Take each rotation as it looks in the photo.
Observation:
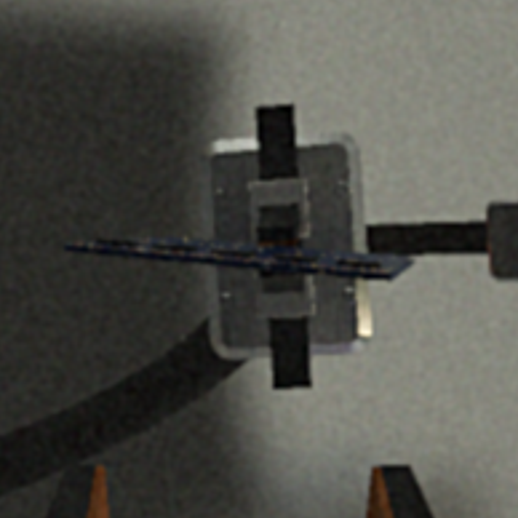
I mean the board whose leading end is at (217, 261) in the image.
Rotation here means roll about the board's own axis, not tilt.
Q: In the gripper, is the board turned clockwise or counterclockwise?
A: Clockwise
